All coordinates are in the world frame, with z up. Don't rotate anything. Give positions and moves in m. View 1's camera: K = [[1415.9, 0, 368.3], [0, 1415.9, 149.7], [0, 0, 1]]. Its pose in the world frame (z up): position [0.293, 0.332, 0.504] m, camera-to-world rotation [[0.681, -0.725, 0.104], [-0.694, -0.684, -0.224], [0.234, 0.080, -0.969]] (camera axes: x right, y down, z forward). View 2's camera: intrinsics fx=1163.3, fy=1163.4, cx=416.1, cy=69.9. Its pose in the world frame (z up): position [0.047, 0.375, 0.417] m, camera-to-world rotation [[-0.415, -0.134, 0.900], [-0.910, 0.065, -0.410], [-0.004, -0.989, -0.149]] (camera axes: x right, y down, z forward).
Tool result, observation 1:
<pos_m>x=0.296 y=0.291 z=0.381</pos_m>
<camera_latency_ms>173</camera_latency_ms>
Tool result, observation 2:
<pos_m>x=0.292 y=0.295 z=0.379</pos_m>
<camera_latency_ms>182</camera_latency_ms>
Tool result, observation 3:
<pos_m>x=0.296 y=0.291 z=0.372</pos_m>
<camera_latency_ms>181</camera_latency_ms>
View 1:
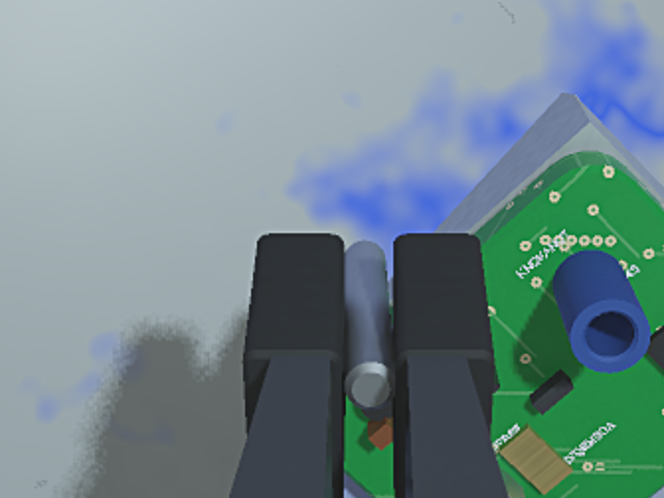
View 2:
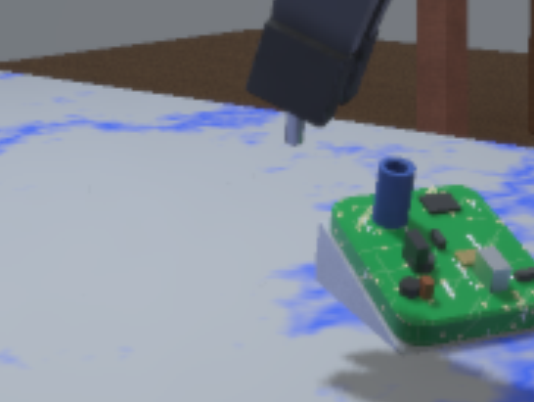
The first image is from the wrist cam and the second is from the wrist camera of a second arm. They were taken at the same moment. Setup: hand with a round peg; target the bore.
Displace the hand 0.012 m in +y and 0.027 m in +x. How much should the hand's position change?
x=0.027 y=0.012 z=0.000
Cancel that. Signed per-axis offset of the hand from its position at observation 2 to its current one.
x=0.004 y=-0.004 z=-0.007
